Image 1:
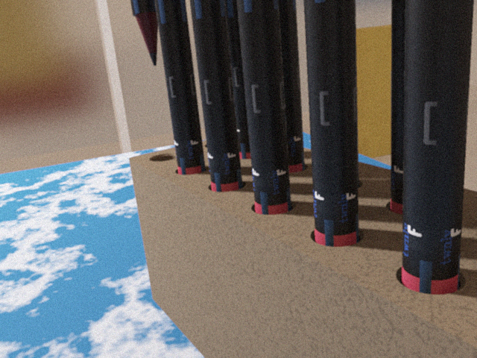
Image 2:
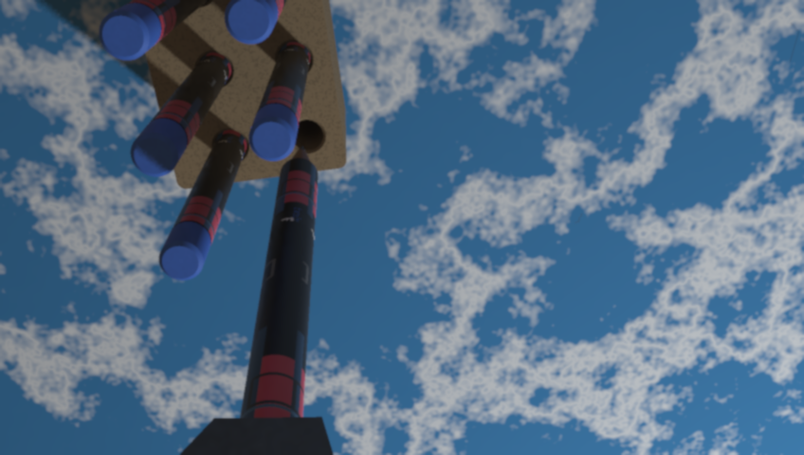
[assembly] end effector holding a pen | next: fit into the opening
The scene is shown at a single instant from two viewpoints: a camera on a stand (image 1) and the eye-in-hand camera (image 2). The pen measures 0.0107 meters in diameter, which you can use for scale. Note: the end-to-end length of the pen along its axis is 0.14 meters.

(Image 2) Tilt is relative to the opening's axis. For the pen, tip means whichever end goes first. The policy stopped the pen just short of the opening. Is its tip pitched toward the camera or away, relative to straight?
Its tip is pitched toward the camera.

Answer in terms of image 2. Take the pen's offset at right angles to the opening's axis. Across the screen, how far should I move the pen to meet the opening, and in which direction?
1 mm to the right

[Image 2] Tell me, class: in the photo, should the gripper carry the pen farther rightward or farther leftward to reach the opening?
It should carry it farther rightward.

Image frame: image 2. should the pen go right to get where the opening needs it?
yes

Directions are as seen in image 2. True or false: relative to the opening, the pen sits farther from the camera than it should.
False

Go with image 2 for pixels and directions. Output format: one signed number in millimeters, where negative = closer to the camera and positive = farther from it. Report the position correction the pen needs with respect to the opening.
8
